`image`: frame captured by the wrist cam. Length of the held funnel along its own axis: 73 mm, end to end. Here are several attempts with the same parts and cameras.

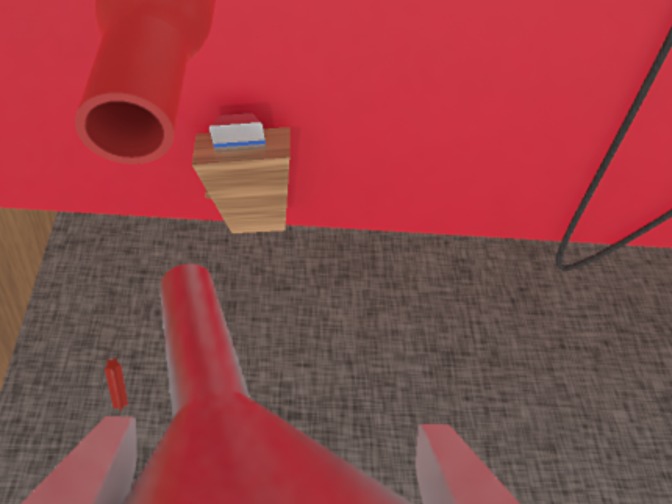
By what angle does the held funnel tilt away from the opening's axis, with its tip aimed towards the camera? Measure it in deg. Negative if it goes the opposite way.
-17

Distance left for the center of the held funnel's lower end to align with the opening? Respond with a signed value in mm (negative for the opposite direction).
16.0

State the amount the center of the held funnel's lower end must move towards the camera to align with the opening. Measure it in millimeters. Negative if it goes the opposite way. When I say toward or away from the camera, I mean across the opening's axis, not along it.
26.4

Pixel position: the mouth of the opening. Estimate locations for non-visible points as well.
[124, 130]

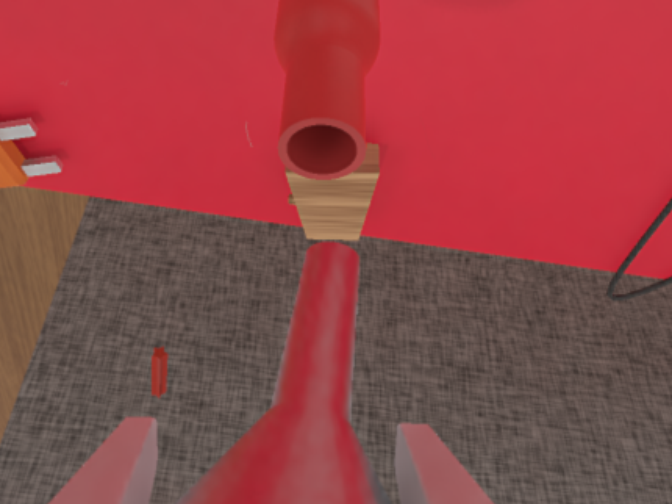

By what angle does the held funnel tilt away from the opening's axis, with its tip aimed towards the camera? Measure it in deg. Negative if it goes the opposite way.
0

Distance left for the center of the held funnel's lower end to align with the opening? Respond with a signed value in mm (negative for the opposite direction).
2.8

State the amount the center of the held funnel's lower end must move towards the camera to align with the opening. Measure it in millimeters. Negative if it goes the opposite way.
10.3

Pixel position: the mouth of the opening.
[321, 150]

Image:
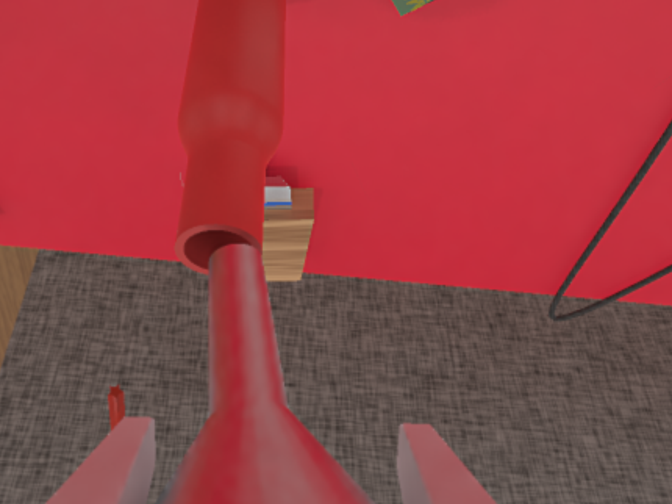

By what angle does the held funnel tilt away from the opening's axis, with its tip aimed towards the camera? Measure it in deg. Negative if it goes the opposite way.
-4

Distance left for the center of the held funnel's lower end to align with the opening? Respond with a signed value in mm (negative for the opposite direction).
3.5

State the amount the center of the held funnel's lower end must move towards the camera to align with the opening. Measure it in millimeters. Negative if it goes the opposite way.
-2.5

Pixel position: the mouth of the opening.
[218, 251]

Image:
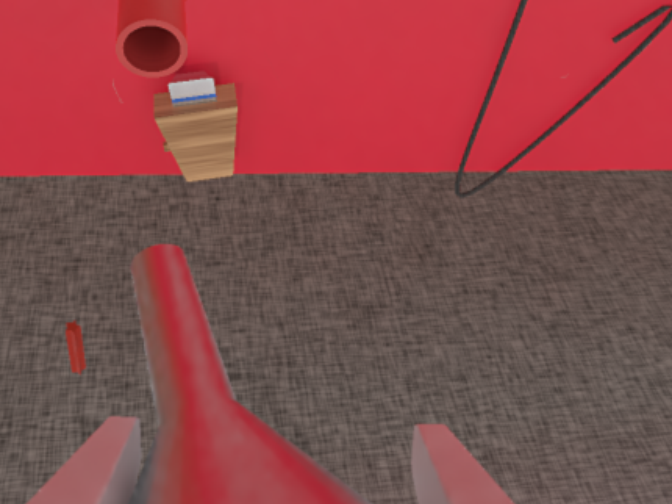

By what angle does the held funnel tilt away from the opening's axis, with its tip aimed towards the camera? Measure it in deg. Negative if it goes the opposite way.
-2

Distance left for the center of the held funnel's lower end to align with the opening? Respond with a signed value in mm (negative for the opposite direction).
0.9

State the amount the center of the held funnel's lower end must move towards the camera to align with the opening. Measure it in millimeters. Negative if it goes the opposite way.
4.5

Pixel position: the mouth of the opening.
[152, 49]

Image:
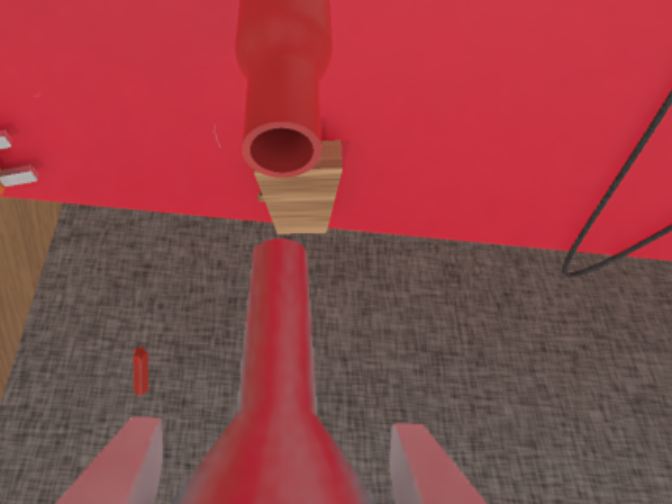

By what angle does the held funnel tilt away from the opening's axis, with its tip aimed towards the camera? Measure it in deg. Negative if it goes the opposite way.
0

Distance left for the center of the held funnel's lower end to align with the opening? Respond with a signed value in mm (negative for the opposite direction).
0.0

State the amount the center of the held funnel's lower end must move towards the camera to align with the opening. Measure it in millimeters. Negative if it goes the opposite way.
0.0

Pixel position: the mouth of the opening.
[281, 151]

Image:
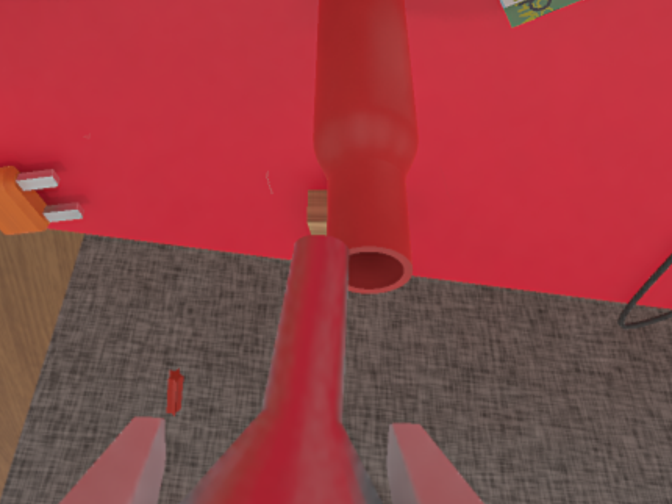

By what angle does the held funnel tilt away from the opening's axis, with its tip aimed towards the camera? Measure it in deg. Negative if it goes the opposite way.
2

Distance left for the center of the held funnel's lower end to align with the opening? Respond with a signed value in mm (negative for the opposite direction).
-9.0

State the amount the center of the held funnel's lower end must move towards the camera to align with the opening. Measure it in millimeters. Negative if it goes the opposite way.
-12.6

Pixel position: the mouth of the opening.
[369, 271]

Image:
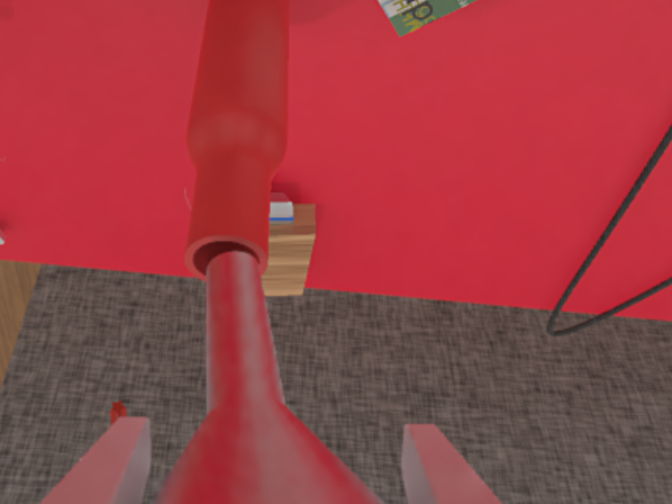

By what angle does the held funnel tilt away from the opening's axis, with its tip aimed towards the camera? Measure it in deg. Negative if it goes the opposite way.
-7

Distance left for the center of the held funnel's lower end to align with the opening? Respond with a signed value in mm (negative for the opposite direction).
1.5

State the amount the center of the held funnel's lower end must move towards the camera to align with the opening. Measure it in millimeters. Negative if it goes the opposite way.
-5.7

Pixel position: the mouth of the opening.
[226, 261]

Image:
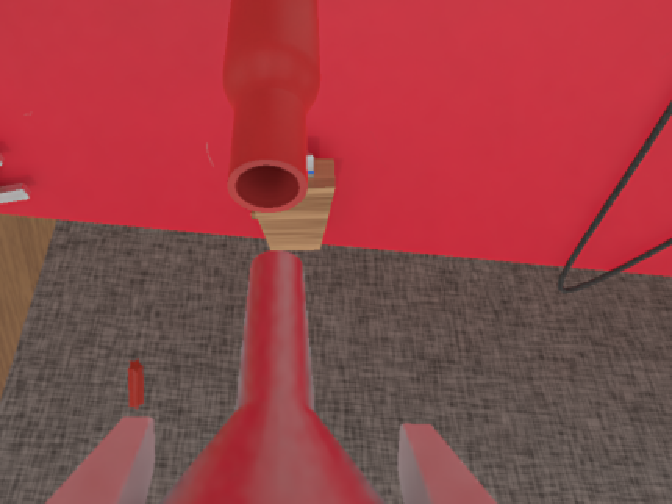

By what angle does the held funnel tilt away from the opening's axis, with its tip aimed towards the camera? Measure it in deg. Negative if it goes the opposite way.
-8

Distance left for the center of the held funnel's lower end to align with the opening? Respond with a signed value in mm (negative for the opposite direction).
2.4

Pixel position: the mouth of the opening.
[267, 187]
